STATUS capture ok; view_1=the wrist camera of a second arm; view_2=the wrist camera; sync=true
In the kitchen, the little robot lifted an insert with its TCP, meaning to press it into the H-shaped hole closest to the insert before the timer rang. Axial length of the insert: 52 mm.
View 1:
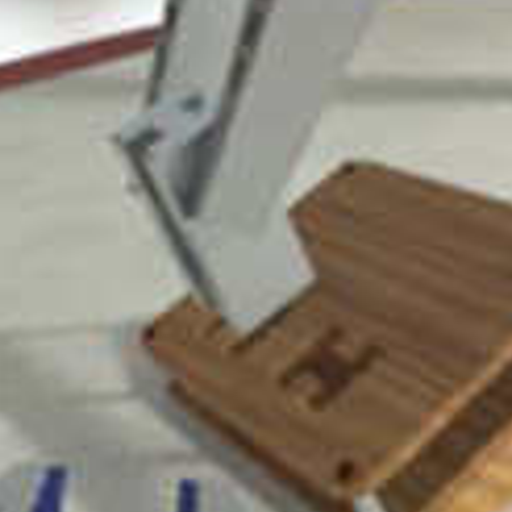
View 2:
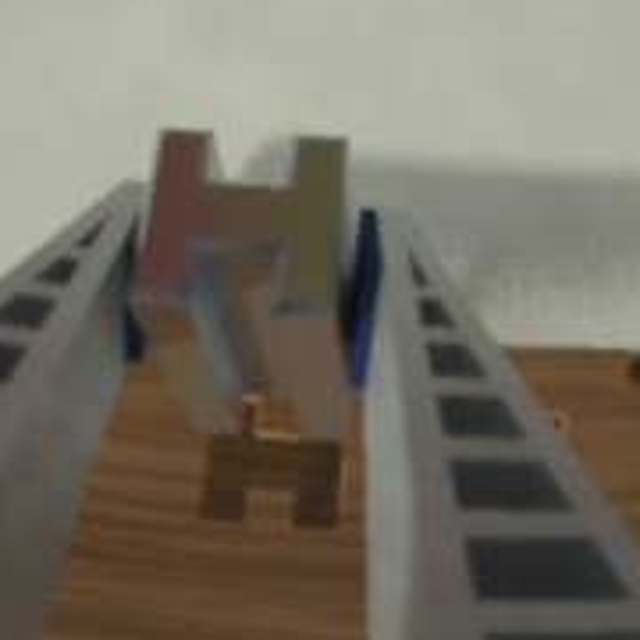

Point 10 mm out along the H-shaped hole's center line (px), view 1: (307, 336)
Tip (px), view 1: (255, 292)
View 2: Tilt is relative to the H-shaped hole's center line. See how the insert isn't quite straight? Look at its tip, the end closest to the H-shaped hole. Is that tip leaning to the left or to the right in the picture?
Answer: Right
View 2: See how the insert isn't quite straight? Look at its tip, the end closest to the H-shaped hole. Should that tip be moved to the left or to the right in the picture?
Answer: Left
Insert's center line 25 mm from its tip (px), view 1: (216, 213)
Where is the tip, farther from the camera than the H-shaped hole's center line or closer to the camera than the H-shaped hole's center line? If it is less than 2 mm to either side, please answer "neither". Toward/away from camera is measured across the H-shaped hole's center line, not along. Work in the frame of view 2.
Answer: Farther
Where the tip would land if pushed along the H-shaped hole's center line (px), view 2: (278, 429)
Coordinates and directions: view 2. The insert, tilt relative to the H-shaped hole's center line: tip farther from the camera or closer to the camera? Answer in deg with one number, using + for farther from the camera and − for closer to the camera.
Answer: 2
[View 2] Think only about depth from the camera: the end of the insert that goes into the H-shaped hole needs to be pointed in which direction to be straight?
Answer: Toward the camera
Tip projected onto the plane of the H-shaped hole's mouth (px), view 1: (307, 380)
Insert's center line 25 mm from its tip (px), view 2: (263, 307)
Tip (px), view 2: (279, 370)
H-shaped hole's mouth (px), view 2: (275, 461)
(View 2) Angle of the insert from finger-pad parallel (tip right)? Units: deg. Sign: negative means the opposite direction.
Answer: 7
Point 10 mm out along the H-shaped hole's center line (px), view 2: (275, 445)
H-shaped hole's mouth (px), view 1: (324, 365)
